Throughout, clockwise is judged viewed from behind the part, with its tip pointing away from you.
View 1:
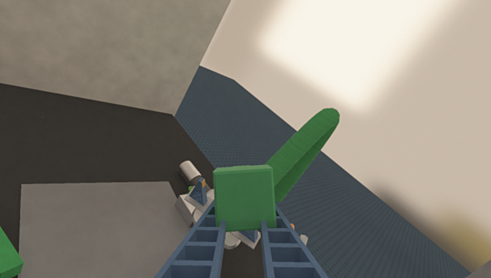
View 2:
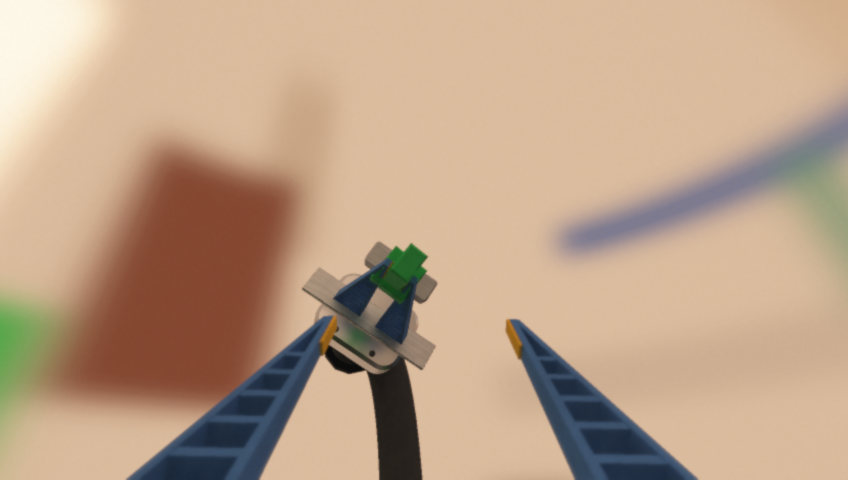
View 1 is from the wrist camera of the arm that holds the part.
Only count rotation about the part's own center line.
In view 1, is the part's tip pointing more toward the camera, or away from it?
away

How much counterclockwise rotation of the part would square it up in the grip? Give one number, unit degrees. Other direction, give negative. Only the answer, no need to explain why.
-5
